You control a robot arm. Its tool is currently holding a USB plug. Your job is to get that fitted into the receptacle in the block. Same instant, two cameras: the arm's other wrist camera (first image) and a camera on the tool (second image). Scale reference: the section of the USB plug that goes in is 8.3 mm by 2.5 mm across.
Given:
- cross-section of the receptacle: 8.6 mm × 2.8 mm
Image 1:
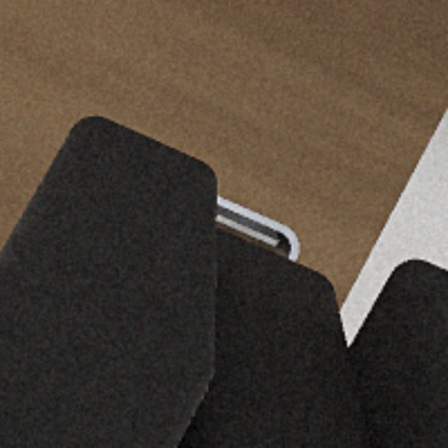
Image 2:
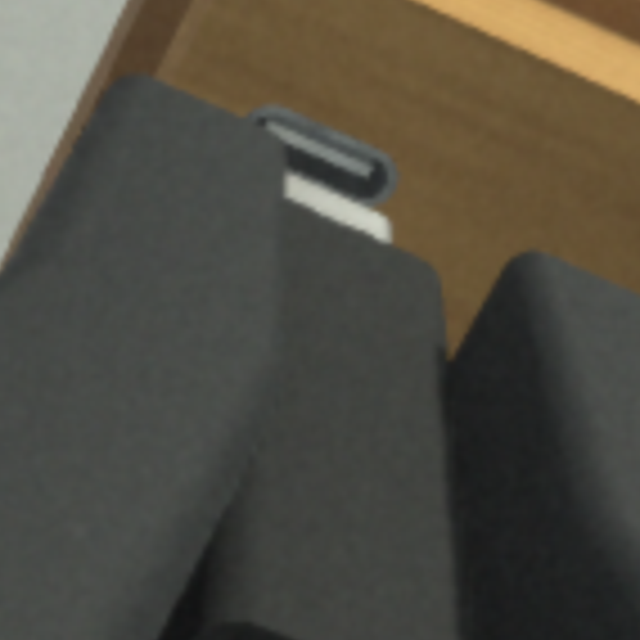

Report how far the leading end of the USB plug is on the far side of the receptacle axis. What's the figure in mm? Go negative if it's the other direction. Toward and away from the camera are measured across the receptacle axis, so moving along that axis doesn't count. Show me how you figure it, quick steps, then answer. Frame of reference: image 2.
Image 2: tip at [322, 208], receptacle at [318, 156]
Image 1: tip at [234, 245], receptacle at [235, 232]
Let g be the gap along the axis, d the offset away from image 2's camera, and s the offset to the right in image 2
s ≈ 0.3 mm
In image 2 it looks 2.8 mm out along the axis: 0.48 g + 0.88 d = 2.8
In image 1 it looks 0.9 mm out along the axis: 0.42 g - 0.91 d - 0.09 s = 0.9
Solving: g = 4.2 mm, d = 0.9 mm
Answer: 0.9
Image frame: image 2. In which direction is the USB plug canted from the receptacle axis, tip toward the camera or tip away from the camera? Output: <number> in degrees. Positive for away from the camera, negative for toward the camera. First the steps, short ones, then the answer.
Tip at [322, 208]
20 mm back along its center line: [318, 446]
If it were straight, that would be at [318, 446]
The difference has a component of 0.0 px toward the camera
At about 19.15 px/mm, that's 0.0 / 19.15 = 0.0 mm
Its tail end leans asin(0.0 / 20) = 0° that way
Answer: 0
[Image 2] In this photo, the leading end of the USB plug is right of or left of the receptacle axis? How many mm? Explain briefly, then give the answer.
Tip at [322, 208], receptacle at [318, 156]
Gap along the axis ≈ 4.1 mm
Pushed straight in, it lands at [322, 170]
Its miss has a component of 4.5 px right
Scale that way ≈ 17.32 px/mm
Offset = 4.5 / 17.32 = 0.3 mm
Answer: Right, 0.3 mm
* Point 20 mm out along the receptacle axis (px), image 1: [249, 380]
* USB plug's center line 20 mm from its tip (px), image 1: [248, 405]
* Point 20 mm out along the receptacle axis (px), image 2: [314, 370]
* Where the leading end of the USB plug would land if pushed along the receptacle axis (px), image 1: [232, 220]
